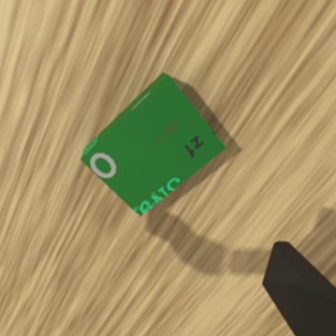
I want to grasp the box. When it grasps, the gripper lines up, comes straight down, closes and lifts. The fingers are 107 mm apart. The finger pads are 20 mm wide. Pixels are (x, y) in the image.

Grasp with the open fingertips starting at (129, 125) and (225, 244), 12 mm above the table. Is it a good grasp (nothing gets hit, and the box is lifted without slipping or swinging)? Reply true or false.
false
